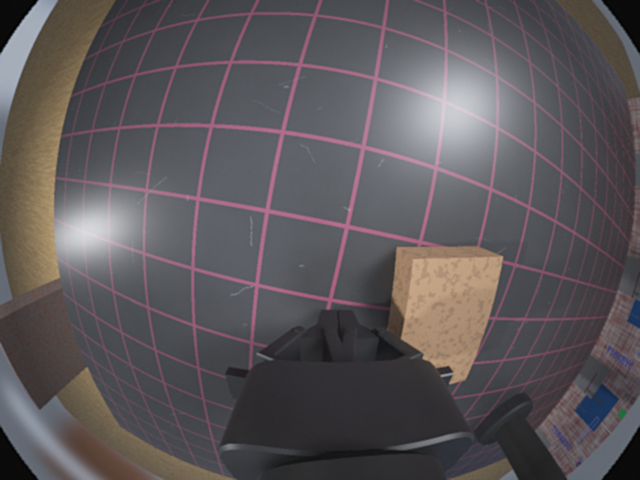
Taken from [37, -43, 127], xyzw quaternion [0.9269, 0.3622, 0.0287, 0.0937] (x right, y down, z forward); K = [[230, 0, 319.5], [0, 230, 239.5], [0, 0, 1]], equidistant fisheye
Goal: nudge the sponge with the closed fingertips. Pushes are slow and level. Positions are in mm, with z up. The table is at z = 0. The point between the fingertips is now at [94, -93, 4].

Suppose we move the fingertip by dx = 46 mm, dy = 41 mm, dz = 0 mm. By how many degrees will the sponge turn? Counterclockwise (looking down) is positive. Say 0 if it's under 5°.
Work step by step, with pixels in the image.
The push goes from [336, 321] to [428, 318].
In the image, it goes mostly right.
The center of mass is at [438, 323]. Projected to the push's height, it's at [433, 316].
The push's line passes through the center of mass.
Pushing right, through the center of mass, slides it with almost no turn.
Answer: 0
